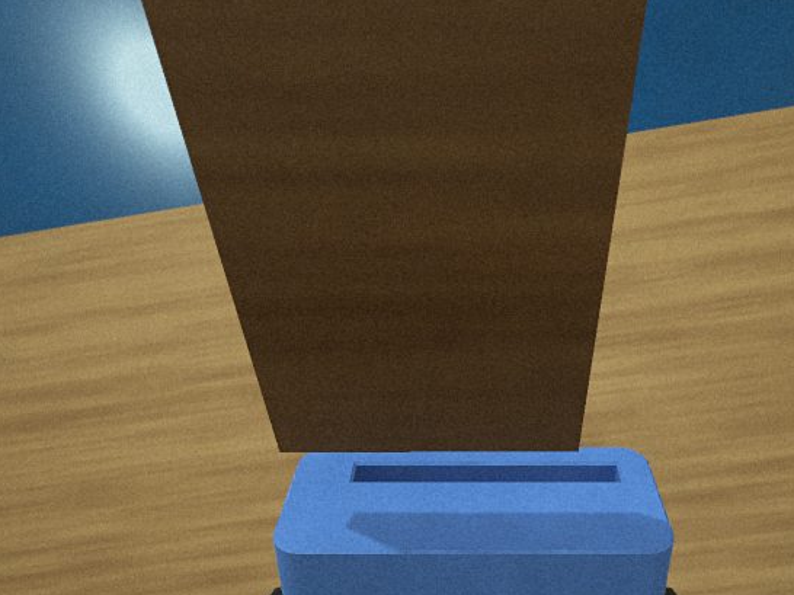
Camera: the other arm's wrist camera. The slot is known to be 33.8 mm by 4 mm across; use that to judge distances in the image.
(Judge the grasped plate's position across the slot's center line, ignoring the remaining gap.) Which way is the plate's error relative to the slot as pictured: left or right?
Left
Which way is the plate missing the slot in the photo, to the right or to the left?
It's missing it to the left.
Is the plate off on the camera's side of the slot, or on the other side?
the camera's side
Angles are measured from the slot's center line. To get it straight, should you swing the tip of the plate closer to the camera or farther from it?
closer
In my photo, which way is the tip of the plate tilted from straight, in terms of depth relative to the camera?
Away from the camera
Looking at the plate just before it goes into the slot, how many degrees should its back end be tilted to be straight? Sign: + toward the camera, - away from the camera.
-18°
